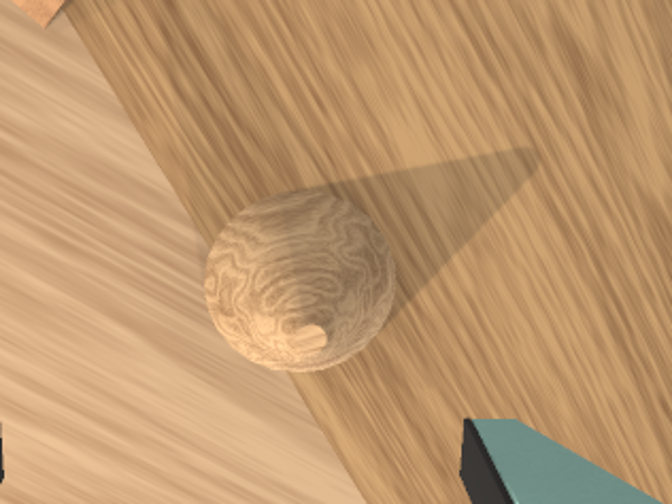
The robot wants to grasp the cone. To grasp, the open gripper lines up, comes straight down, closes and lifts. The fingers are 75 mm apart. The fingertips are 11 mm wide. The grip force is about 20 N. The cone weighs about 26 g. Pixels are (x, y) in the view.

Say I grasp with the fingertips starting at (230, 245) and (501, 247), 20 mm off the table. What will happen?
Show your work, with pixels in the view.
Way in: clear.
The fingers overlap it by 8 mm from their tips.
They only catch its edge, so the first finger pushes it aside.
Answer: A finger catches its edge, and pushes it aside.
